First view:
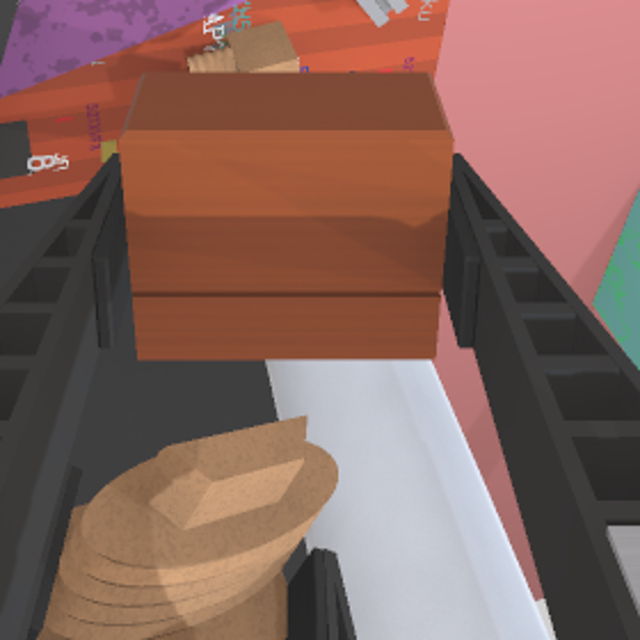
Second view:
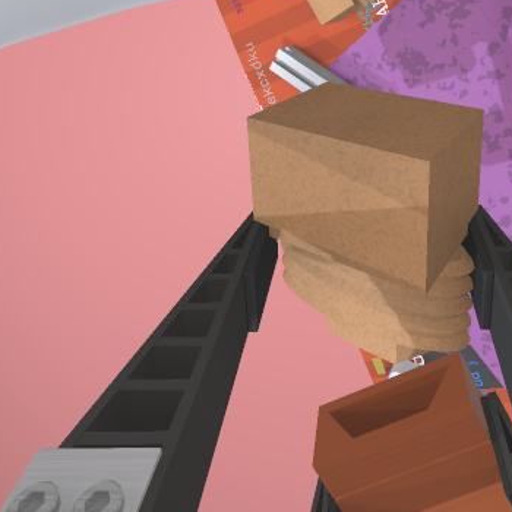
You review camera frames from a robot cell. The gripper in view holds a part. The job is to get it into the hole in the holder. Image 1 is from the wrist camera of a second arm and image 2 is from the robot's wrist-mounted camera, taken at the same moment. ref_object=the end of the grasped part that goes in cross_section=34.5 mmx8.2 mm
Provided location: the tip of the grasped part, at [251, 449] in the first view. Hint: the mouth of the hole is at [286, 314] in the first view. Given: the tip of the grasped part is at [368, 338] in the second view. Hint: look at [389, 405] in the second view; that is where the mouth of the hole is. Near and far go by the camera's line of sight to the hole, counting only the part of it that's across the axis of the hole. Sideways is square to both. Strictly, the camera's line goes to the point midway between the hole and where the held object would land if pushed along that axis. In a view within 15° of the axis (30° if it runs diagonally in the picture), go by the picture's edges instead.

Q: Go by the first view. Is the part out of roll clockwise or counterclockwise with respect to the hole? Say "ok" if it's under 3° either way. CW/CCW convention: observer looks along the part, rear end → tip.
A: clockwise
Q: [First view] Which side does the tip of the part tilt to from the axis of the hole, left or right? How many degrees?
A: right, 26°
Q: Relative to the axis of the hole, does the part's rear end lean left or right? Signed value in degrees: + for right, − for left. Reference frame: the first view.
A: -26
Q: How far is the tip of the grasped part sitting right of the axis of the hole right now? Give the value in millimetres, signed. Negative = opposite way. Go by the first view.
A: -6.7
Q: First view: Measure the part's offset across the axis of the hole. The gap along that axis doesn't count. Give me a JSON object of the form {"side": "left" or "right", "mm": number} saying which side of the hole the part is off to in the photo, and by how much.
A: {"side": "left", "mm": 6.7}
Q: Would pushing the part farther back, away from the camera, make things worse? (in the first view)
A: No
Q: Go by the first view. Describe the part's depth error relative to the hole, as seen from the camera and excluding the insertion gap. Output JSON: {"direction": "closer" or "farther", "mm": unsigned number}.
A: {"direction": "closer", "mm": 4.1}
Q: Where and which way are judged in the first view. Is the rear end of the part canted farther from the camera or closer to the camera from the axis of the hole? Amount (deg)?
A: closer, 1°
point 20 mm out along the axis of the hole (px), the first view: [286, 397]
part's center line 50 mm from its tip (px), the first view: [147, 615]
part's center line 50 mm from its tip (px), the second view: [368, 177]
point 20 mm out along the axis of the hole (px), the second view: [360, 356]
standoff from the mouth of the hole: 27.8 mm
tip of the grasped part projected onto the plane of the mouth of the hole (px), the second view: [409, 410]
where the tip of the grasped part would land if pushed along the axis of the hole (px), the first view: [248, 333]
